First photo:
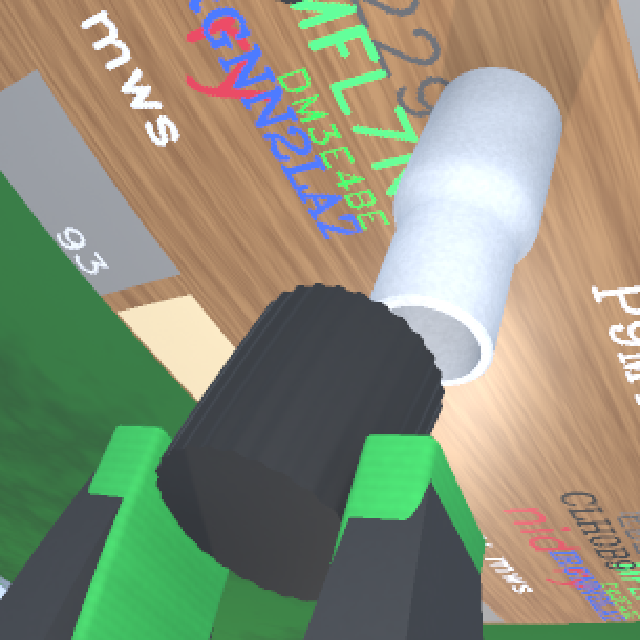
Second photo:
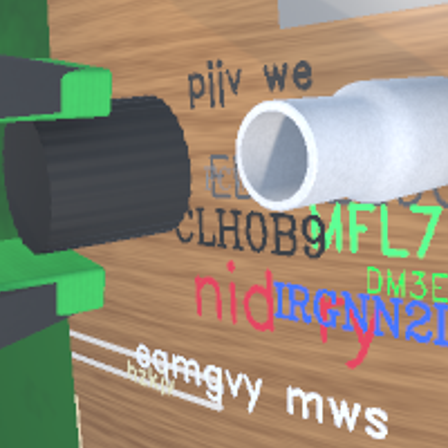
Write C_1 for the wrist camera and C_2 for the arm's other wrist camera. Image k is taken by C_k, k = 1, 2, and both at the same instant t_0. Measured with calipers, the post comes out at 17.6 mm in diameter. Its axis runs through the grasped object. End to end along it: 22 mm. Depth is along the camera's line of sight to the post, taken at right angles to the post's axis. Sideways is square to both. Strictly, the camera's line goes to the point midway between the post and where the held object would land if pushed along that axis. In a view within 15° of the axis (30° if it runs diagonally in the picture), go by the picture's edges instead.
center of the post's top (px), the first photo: (425, 345)
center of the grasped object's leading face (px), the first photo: (348, 368)
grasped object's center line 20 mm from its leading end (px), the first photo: (267, 517)
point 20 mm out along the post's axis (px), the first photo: (388, 483)
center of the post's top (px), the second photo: (273, 156)
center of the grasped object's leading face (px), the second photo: (156, 163)
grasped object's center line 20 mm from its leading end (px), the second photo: (36, 180)
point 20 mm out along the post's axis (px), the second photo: (175, 169)
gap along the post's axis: 13.6 mm
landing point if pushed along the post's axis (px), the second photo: (219, 156)
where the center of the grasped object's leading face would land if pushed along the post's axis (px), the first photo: (381, 276)
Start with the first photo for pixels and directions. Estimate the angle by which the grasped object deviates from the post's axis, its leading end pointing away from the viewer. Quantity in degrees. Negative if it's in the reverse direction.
+7
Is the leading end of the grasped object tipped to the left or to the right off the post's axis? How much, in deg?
right, 9 deg
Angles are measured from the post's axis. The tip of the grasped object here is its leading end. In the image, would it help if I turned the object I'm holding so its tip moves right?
No
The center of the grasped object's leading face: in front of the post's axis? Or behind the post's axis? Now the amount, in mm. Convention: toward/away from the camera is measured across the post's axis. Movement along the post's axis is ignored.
in front, 9.6 mm
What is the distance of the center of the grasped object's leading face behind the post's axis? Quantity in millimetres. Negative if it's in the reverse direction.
-9.6
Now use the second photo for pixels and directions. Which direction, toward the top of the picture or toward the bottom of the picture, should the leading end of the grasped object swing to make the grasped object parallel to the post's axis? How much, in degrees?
down, 1 deg
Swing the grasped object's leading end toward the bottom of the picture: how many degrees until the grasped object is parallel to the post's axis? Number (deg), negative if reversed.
+1
